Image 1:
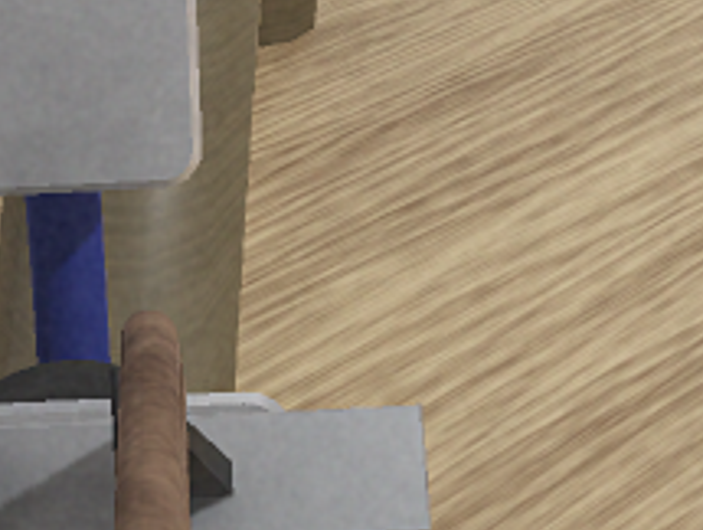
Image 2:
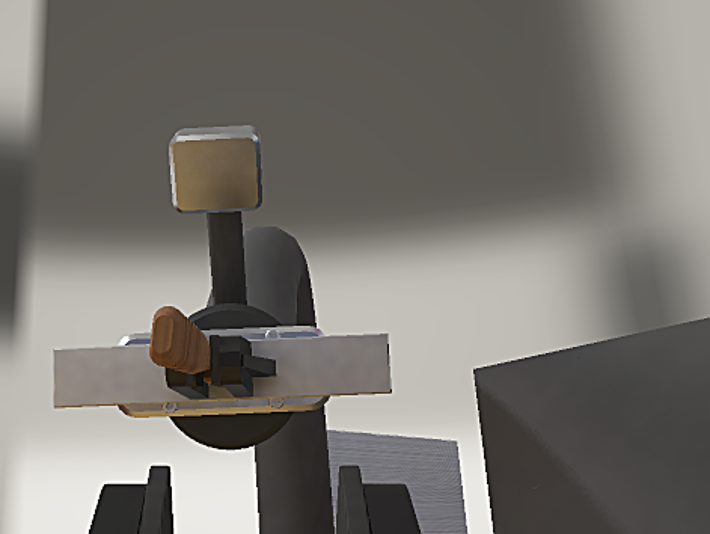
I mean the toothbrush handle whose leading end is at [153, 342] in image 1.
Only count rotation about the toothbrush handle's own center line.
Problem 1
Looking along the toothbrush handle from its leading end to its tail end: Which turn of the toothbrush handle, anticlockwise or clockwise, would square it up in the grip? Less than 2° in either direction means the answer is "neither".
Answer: anticlockwise

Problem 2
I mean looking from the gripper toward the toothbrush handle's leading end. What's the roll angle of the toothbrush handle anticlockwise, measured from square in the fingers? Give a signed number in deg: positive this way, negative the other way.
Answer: +9

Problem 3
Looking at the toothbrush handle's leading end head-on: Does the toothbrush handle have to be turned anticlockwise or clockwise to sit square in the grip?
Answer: anticlockwise
